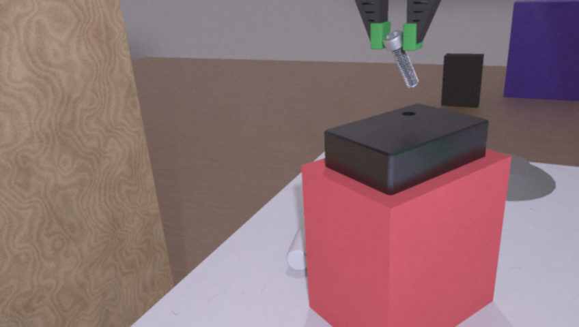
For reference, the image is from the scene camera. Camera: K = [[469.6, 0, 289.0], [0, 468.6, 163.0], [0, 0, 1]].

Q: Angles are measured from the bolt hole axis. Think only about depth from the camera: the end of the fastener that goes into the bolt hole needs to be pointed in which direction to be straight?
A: Toward the camera

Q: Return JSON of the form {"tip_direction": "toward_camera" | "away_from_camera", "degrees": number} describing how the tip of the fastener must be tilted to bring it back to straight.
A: {"tip_direction": "toward_camera", "degrees": 20}

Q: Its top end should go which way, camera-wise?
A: Away from the camera.

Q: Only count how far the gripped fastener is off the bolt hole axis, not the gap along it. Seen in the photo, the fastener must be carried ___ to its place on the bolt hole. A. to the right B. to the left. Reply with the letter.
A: B

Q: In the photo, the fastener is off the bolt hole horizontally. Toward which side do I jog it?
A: The left side

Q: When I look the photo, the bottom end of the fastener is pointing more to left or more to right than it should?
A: right
